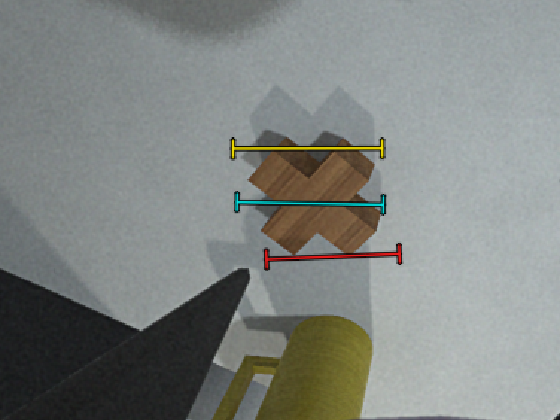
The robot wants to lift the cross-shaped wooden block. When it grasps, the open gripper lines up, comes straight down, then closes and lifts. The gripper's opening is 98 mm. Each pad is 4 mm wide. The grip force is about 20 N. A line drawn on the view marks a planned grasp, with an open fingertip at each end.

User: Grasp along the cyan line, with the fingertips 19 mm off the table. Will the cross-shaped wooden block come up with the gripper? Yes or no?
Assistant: Yes
